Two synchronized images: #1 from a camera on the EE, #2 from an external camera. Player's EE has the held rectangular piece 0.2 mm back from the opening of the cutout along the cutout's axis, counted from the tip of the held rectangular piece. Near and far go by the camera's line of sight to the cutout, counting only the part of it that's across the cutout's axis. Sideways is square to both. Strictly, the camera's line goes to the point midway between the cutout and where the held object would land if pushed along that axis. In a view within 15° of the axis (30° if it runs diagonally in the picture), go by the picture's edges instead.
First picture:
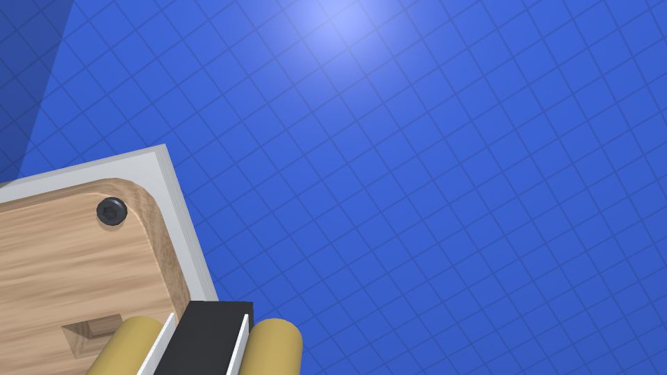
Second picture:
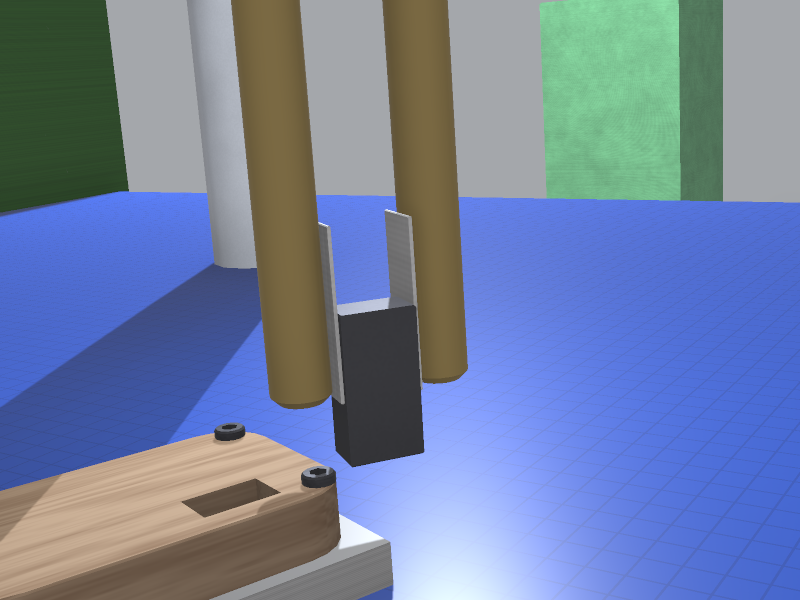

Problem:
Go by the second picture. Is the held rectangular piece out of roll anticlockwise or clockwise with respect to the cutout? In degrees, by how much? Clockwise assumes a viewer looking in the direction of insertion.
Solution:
15 degrees clockwise
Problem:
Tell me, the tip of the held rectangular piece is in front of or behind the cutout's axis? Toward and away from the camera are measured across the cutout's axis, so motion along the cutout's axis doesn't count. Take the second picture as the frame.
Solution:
behind
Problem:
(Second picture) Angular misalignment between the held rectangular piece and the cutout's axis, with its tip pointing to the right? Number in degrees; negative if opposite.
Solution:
0
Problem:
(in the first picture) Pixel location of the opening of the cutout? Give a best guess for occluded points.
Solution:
(97, 336)
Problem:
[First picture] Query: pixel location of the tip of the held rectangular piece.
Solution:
(222, 317)
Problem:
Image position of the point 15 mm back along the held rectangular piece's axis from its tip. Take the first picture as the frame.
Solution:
(209, 354)
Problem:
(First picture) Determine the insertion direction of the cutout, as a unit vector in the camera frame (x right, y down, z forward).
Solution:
[0.01, -0.30, 0.96]
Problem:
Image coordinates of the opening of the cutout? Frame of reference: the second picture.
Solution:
(231, 497)
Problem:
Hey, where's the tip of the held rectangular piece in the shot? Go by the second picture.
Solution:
(379, 453)
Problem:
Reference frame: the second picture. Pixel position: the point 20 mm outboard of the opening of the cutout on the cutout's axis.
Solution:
(219, 394)
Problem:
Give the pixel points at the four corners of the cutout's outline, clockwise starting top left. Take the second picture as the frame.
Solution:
(180, 501), (255, 478), (281, 492), (204, 517)
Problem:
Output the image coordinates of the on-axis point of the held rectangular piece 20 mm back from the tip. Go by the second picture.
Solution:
(373, 357)
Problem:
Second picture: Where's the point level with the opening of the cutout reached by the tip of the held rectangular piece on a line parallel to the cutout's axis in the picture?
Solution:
(379, 454)
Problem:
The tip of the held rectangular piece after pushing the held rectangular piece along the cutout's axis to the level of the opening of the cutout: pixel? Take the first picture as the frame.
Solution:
(222, 317)
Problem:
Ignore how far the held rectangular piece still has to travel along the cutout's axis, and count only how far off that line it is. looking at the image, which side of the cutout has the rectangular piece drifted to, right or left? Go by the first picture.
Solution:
right
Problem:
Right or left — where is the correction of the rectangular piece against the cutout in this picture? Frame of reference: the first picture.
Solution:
Left
